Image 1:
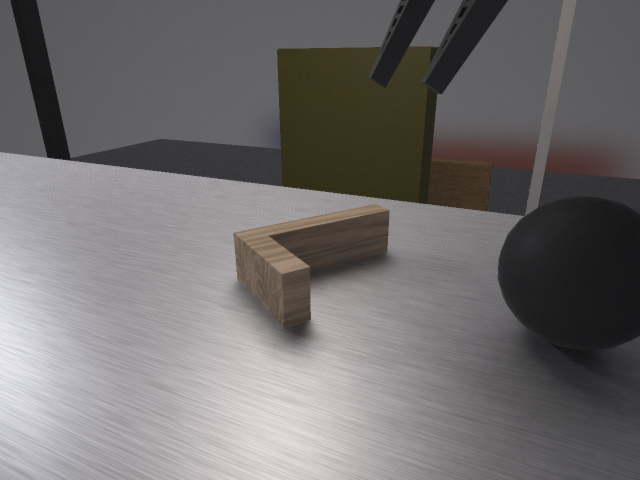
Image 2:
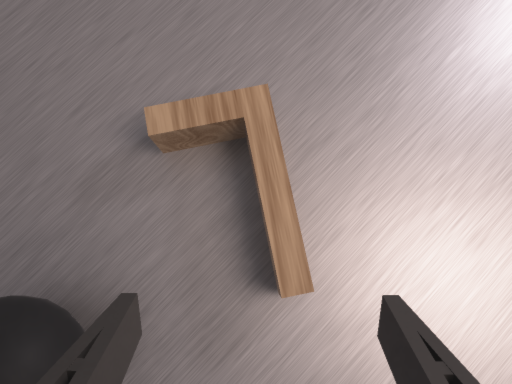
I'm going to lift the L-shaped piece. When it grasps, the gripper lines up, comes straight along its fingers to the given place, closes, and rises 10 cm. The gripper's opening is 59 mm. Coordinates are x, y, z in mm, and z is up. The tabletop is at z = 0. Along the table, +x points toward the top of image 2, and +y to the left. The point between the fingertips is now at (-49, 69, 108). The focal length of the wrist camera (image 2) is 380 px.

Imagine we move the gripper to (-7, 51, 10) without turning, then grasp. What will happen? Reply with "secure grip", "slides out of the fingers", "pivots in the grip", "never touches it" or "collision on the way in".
secure grip

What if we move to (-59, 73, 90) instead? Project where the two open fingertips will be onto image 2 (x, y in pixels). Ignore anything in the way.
(145, 340) and (351, 342)

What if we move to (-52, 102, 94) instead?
(38, 317) and (247, 319)
